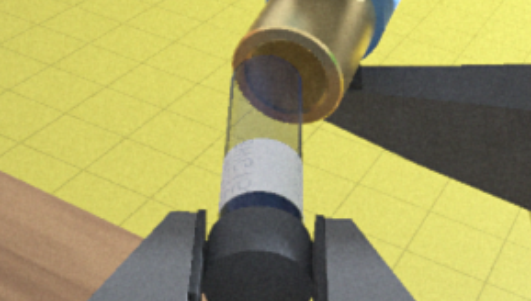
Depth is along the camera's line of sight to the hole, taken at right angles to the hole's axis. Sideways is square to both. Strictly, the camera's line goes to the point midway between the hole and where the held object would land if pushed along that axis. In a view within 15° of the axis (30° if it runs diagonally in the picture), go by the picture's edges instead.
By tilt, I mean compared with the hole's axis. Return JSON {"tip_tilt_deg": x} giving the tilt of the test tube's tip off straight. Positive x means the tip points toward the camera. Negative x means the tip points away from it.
{"tip_tilt_deg": -7.6}
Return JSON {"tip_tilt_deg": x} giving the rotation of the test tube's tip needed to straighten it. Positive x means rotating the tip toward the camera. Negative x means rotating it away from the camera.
{"tip_tilt_deg": 7.6}
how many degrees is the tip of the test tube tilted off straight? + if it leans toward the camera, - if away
-7.6°
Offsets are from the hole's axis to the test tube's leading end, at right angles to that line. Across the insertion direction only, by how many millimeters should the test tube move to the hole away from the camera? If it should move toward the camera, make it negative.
-1.4 mm
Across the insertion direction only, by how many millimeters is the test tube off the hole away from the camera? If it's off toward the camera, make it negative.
+1.4 mm
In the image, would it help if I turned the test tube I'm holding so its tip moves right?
Yes
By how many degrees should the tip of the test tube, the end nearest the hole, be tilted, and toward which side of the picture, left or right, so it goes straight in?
16.6° to the right
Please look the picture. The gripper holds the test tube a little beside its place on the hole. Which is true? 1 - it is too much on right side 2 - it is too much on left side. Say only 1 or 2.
2
